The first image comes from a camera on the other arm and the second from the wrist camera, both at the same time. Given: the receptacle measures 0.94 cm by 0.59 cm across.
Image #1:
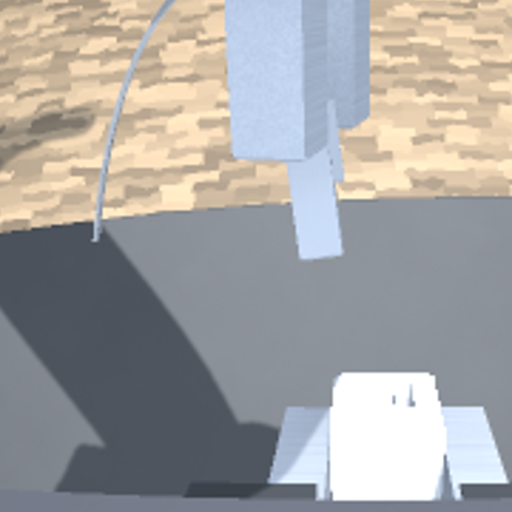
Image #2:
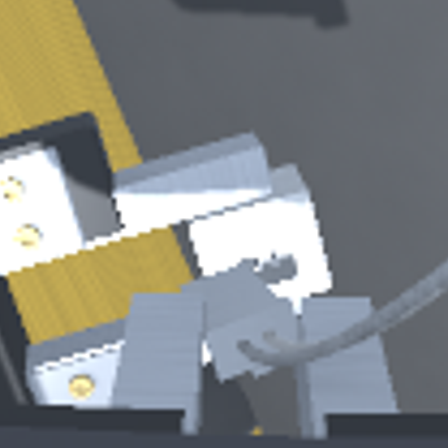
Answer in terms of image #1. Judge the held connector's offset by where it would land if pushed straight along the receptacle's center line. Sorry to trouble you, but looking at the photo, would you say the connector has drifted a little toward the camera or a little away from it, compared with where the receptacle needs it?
toward

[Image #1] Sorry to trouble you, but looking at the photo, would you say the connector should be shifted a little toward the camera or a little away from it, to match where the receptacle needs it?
away

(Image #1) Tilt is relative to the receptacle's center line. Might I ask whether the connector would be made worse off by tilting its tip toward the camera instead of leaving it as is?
Yes

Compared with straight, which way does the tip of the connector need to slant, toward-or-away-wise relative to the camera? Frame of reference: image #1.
Away from the camera

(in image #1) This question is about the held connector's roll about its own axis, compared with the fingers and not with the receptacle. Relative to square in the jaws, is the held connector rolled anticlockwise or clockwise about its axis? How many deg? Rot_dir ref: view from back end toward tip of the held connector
anticlockwise, 19 deg
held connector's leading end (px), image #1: (323, 254)
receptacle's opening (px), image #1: (395, 392)
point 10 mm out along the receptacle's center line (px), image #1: (396, 335)
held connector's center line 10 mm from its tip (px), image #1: (312, 181)
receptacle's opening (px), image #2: (268, 269)
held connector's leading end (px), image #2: (217, 292)
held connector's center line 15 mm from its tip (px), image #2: (244, 325)
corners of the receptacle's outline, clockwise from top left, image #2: (235, 261), (292, 244), (301, 277), (244, 293)
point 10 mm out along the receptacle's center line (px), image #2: (277, 295)
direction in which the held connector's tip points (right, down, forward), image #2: [-0.22, -0.22, 0.95]
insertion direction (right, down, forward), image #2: [-0.10, -0.38, 0.92]
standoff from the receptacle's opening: 25.5 mm
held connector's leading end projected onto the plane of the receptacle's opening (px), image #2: (202, 223)
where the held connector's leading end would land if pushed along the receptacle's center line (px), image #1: (328, 417)

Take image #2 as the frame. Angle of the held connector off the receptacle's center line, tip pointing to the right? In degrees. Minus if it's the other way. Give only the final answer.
-9

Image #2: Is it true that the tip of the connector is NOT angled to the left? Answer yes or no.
no
